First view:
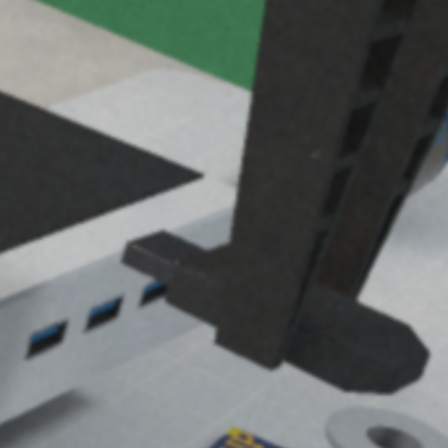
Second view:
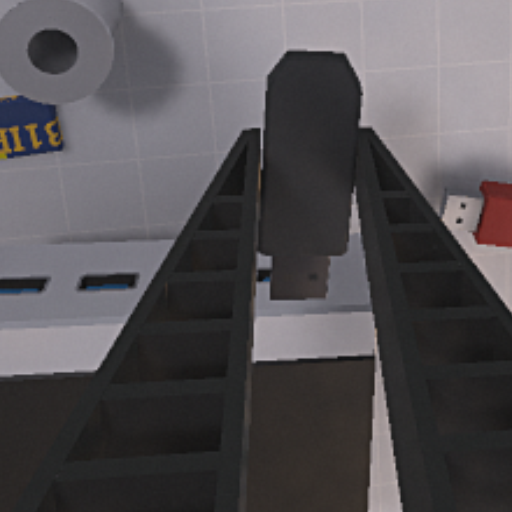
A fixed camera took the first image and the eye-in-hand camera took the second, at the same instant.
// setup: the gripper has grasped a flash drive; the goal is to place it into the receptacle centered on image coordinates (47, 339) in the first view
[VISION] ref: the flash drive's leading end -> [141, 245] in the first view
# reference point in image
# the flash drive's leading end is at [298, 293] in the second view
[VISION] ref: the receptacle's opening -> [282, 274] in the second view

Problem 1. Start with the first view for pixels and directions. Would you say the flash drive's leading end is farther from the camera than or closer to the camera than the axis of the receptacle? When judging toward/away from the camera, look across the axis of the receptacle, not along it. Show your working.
The first view: tip at [141, 245], receptacle at [47, 339]
The second view: tip at [298, 293], receptacle at [282, 274]
Let g be the gap along the axis, d the offset away from the first view's camera, and s the offset downward in the first view
s ≈ -23.9 mm
In the first view it looks 7.2 mm out along the axis: 0.9 g + 0.44 d + 0.02 s = 7.2
In the second view it looks 3.3 mm across the axis (right is positive): -0.9 d + 0.44 s = 3.3
Solving: g = 16.0 mm, d = -15.4 mm
=> Closer
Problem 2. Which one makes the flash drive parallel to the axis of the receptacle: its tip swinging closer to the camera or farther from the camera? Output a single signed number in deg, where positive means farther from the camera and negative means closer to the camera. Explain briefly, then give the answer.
If it were straight, the flash drive would be seen about 66° from end-on
It's seen about 63° from end-on
Its rear end leans 66 - 63 = 3° closer to the camera, so its tip points farther from the camera
=> -3
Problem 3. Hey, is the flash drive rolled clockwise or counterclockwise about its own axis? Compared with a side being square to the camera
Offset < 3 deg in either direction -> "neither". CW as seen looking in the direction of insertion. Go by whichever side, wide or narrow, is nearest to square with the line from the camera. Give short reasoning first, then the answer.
Across its tip, its midline runs from [138, 256] to [144, 234]
Square to the camera, that would run from [135, 256] to [147, 234]
So it's rolled about 25° counterclockwise
=> Counterclockwise
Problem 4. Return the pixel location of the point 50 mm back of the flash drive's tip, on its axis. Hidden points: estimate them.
[389, 363]
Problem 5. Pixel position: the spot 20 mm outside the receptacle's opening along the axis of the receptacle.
[130, 382]
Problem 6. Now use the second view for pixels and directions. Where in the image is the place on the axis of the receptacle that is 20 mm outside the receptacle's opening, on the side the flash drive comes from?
[283, 203]
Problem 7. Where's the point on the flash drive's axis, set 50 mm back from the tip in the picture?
[315, 74]
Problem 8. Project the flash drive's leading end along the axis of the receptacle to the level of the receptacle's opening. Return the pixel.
[296, 356]
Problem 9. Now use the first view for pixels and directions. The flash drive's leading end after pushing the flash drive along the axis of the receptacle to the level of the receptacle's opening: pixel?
[70, 213]
